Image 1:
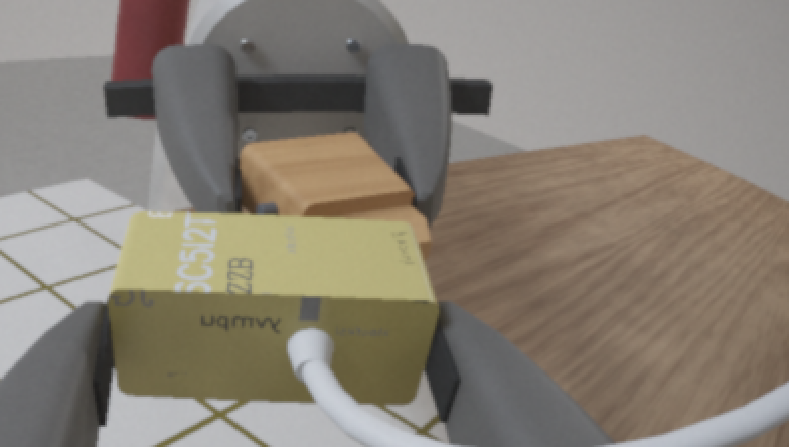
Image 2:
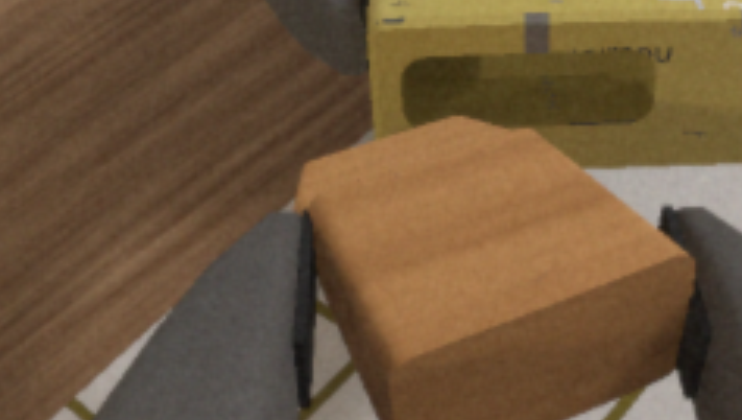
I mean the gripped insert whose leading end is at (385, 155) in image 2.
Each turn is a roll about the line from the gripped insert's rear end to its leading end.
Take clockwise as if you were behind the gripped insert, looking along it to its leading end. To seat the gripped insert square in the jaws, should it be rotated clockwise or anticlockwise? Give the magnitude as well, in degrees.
5 deg clockwise
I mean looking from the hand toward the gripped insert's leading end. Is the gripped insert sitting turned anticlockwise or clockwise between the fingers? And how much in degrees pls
5 deg anticlockwise
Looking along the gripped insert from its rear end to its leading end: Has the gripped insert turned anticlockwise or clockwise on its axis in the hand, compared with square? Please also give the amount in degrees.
5 deg anticlockwise
